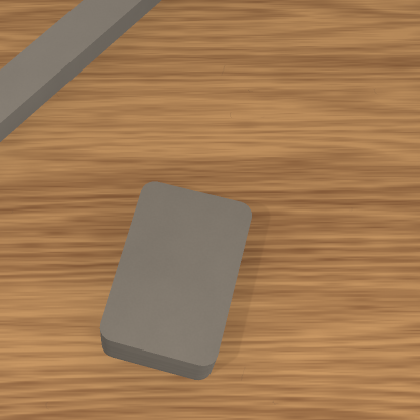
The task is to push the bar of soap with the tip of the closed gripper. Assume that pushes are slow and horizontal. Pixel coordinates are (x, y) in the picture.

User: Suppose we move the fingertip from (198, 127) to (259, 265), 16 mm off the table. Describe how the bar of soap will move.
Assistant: It slides, and turns clockwise by about 40° (seen from above).
